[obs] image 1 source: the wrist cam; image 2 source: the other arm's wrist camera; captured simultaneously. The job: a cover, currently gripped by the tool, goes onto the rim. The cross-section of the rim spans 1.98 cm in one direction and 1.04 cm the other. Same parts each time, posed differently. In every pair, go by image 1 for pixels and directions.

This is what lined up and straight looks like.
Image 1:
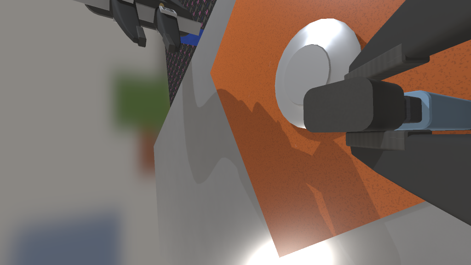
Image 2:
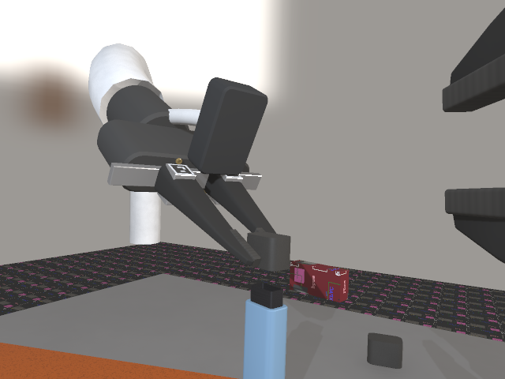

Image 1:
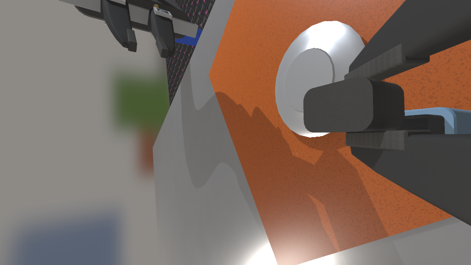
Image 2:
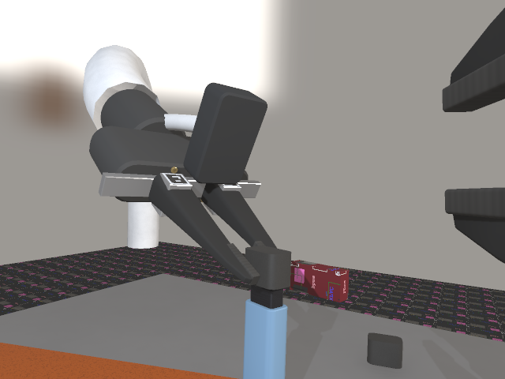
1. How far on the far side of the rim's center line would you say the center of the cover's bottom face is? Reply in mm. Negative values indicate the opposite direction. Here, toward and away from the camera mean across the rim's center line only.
9.6
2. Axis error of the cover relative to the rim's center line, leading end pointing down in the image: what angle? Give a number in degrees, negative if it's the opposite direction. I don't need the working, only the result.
0
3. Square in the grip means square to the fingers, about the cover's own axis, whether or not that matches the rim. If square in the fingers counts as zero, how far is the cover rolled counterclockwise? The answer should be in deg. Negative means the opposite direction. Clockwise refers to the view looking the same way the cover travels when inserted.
0
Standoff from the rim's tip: 5.3 mm

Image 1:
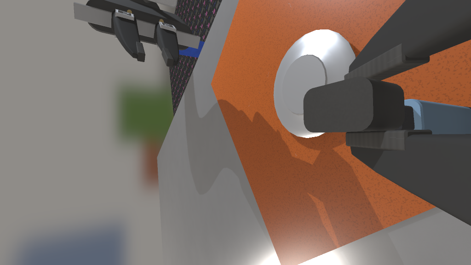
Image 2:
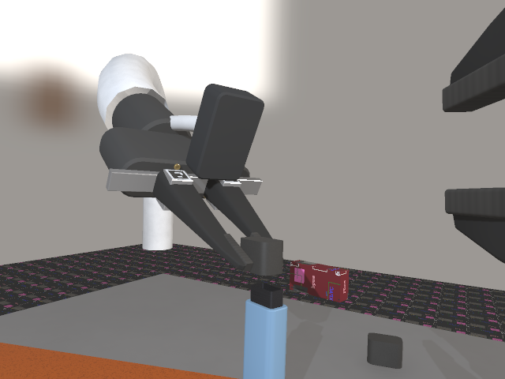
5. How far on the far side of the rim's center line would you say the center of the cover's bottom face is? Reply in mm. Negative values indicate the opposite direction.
-1.3
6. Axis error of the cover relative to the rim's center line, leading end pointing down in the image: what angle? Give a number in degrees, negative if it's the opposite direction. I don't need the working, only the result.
0
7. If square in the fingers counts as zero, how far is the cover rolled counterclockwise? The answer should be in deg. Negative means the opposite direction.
0
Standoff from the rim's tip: 9.8 mm

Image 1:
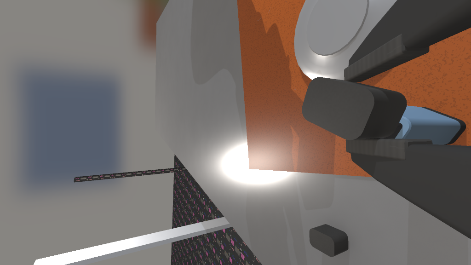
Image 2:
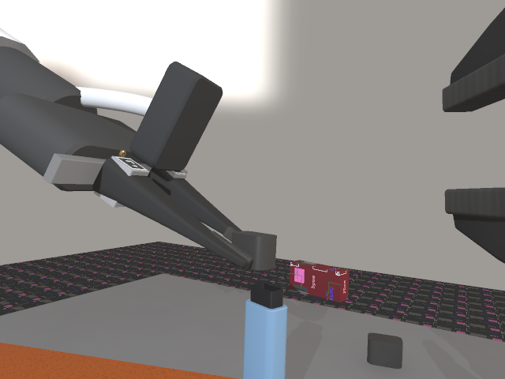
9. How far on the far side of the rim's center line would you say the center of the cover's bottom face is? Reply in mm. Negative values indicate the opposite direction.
-6.9
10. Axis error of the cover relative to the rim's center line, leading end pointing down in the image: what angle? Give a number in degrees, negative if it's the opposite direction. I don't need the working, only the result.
-1
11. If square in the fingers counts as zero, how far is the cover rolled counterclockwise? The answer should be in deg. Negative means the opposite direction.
-25
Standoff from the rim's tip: 13.3 mm
